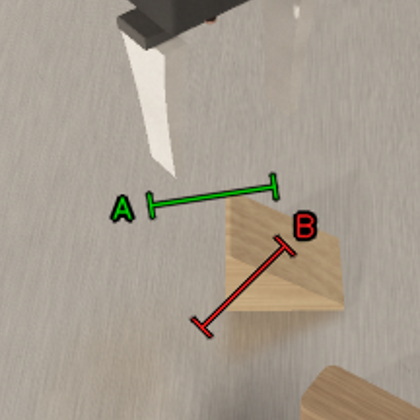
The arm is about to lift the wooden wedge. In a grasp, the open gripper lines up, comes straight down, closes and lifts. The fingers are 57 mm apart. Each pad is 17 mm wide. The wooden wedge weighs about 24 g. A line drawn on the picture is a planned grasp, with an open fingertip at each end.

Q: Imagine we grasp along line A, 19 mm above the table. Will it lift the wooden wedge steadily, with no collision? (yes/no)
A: no
